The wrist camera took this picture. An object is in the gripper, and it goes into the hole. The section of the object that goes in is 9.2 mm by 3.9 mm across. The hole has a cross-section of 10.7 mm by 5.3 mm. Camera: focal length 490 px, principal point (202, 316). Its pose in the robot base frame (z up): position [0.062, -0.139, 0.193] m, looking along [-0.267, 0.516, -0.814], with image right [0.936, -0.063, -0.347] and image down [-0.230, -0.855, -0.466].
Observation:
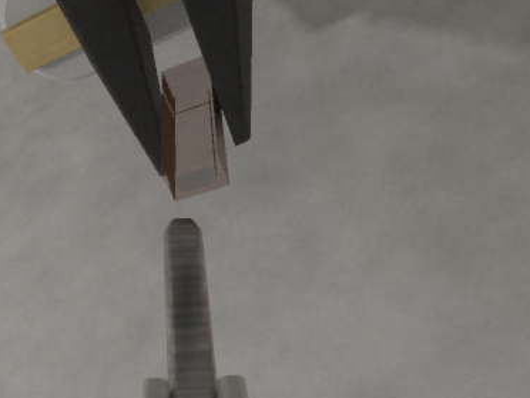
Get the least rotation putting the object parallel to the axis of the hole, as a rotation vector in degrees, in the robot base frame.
[1, 0, -2]

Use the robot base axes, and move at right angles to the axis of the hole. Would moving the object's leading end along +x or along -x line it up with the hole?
+x

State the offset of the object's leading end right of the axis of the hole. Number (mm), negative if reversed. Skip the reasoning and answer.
-4

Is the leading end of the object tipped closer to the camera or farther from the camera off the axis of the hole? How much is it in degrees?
farther, 1 degree

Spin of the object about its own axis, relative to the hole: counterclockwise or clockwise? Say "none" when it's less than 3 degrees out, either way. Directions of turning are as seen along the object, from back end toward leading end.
clockwise

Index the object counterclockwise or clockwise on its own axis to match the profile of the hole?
counterclockwise

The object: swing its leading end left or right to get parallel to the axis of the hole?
right

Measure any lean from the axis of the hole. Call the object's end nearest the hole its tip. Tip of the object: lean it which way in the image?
Right

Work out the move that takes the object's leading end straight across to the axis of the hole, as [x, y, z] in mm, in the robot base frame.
[4.8, 0.2, 2.3]

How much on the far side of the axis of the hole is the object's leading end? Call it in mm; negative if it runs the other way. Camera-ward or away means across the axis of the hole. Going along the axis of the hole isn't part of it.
4

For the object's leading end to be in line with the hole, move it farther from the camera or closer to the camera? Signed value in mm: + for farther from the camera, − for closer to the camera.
-4
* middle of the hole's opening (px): (195, 179)
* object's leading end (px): (181, 221)
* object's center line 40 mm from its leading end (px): (191, 367)
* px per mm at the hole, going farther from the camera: 3.3
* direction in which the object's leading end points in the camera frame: [-0.07, -0.81, 0.59]
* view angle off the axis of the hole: 40 degrees

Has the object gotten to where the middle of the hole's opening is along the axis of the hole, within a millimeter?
no
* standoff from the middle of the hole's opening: 10 mm
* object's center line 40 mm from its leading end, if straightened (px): (185, 370)
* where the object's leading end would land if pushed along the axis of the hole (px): (181, 192)
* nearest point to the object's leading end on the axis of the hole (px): (197, 209)
